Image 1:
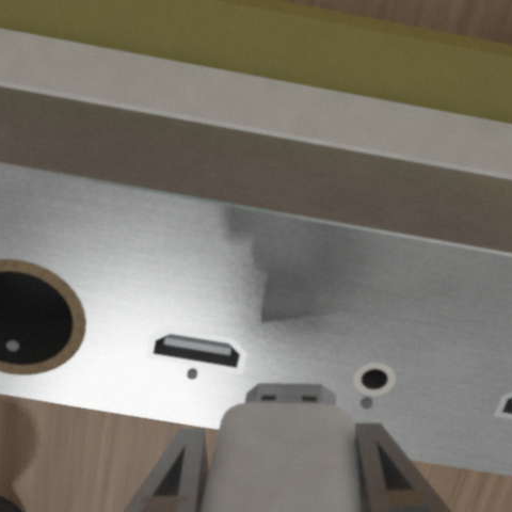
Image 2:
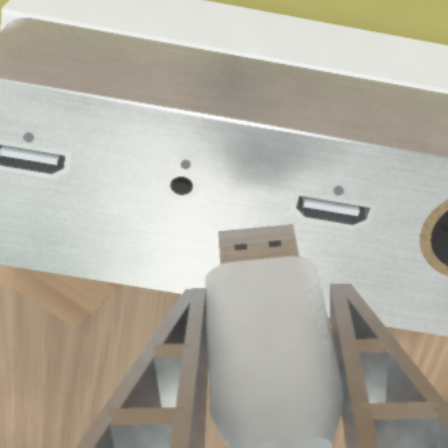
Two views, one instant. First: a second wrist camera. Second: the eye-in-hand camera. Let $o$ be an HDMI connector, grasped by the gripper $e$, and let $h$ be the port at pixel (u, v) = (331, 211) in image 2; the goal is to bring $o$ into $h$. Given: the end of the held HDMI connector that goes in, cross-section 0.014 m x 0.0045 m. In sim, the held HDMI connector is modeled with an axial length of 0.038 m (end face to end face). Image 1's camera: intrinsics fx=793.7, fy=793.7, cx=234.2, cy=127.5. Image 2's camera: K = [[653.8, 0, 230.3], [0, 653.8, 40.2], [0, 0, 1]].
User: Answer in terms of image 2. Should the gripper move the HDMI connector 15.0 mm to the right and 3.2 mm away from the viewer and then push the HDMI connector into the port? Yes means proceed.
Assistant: No. Swing the HDMI connector's back end 4 degrees to the left and 10 degrees toward the viewer, pivoting on its tip. Roll it 14 degrees clockwise, as seen from its back end. Then make that move, and slide it straight in.
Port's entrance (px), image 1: (197, 349)
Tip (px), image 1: (290, 395)
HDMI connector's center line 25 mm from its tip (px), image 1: (281, 508)
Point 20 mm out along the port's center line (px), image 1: (188, 441)
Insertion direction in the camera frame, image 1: [0.02, -0.41, 0.91]
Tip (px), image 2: (255, 234)
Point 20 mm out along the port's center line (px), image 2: (345, 287)
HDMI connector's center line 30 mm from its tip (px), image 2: (276, 396)
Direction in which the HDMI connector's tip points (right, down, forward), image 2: [-0.07, -0.56, 0.83]
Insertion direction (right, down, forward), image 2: [0.02, -0.41, 0.91]
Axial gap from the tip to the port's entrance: 8.8 mm
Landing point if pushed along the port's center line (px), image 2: (255, 204)
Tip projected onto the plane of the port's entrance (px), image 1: (288, 357)
